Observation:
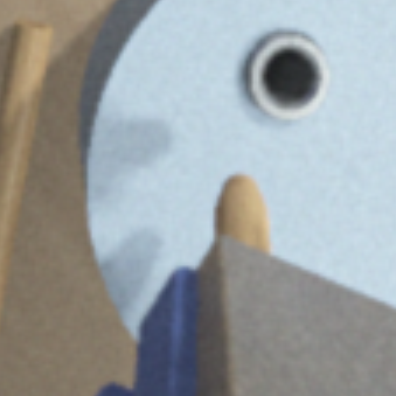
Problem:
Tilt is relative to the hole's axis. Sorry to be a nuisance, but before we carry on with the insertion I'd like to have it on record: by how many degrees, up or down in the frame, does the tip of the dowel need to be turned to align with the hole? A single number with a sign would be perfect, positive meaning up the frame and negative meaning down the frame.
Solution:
-23°

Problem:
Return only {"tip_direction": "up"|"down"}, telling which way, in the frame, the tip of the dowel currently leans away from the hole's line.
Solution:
{"tip_direction": "up"}

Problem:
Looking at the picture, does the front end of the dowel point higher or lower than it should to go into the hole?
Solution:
higher

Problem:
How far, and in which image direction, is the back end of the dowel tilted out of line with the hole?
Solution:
11° to the left

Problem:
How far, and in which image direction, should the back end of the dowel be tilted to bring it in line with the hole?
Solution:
11° to the right

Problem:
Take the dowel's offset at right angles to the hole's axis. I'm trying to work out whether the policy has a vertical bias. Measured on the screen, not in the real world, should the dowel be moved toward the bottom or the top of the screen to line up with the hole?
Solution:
Top

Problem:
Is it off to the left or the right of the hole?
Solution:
left
